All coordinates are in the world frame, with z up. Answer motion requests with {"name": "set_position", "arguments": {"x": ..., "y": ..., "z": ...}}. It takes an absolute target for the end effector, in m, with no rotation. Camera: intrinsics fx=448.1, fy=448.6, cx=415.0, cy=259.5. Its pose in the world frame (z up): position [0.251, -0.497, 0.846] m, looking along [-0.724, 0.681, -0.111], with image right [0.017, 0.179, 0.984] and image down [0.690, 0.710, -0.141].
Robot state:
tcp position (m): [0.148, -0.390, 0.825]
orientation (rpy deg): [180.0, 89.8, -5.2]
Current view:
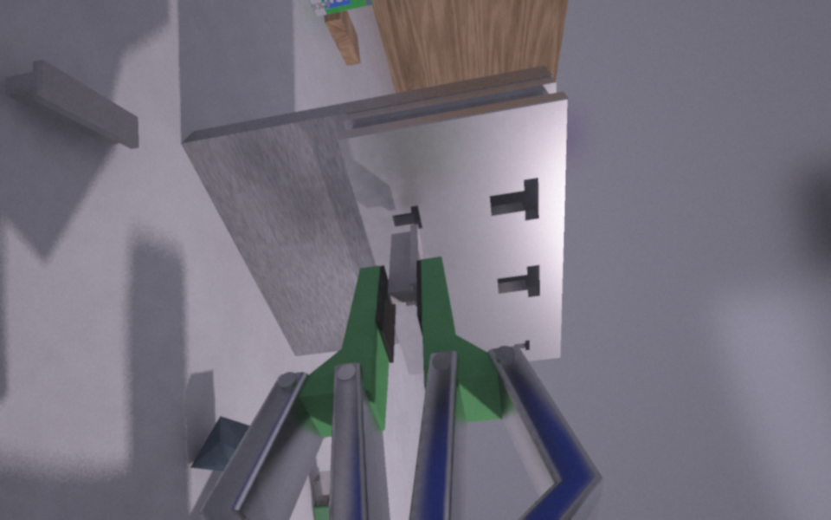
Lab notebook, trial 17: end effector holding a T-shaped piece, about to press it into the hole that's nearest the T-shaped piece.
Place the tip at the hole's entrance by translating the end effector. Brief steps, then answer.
Now at [0.148, -0.390, 0.825]
Move by [-0.011, 0.001, 0.000]
x: 0.148 - 0.011 = 0.137
y: -0.390 + 0.001 = -0.389
z: 0.825 + 0.000 = 0.825
Answer: {"name": "set_position", "arguments": {"x": 0.137, "y": -0.389, "z": 0.825}}

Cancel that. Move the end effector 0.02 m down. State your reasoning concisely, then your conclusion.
Now at [0.148, -0.390, 0.825]
Move by [0.000, 0.000, -0.020]
x: 0.148 + 0.000 = 0.148
y: -0.390 + 0.000 = -0.390
z: 0.825 - 0.020 = 0.805
Answer: {"name": "set_position", "arguments": {"x": 0.148, "y": -0.390, "z": 0.805}}
